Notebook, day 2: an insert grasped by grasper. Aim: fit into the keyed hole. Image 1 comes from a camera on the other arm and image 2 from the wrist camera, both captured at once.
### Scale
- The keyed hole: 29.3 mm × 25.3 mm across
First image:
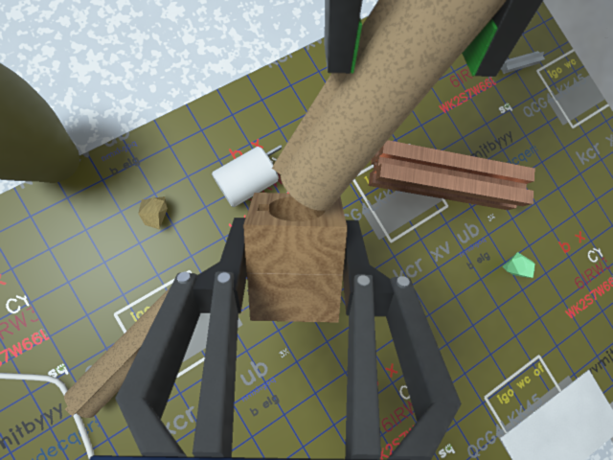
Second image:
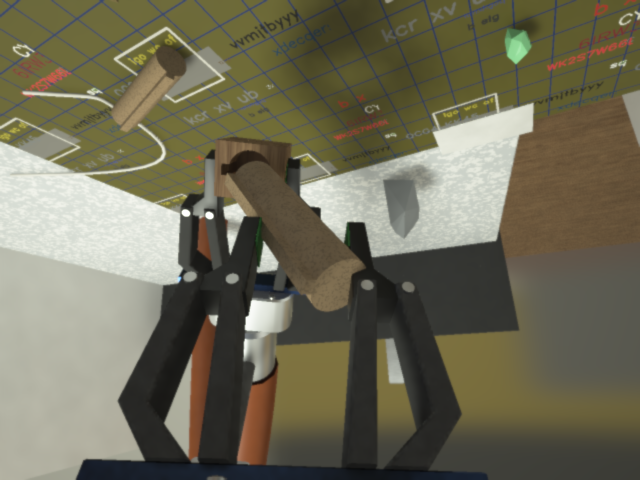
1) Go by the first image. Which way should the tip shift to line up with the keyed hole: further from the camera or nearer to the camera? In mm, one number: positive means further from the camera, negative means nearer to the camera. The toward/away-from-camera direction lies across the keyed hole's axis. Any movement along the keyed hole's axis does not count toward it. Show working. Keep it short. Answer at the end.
Tip at x=307, y=187, keyed hole at x=296, y=208
Gap along the axis ≈ 11.4 mm
Pushed straight in, it lands at x=307, y=212
Its miss has a component of 3.7 px nearer to the camera
Scale that way ≈ 1.0 px/mm
Offset = 3.7 / 1.0 = 3.7 mm
=> 3.7
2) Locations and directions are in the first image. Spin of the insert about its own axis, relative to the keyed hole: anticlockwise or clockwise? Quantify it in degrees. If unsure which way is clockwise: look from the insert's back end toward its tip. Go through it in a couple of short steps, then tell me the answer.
Across its tip, its midline runs from x=277, y=167 to x=336, y=206
Matched to the keyed hole, that would run from x=276, y=170 to x=337, y=202
So it's rolled about 10° clockwise
=> 10° clockwise
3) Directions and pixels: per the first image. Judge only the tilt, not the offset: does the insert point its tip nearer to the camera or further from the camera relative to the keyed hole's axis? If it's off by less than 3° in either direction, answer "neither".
Further
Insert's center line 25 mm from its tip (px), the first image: x=342, y=141
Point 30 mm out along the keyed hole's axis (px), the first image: x=297, y=139
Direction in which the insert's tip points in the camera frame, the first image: [-0.51, 0.61, 0.61]
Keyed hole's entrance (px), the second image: x=249, y=172
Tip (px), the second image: x=254, y=182
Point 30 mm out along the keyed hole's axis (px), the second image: x=239, y=179
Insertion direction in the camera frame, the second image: [-0.01, -0.29, 0.96]
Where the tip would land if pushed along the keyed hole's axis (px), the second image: x=257, y=179
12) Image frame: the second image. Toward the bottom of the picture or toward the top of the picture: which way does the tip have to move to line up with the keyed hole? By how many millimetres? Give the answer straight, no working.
4.2 mm up
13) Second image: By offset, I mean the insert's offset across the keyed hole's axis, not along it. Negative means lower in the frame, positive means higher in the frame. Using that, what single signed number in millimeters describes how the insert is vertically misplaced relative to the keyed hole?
-4.2 mm
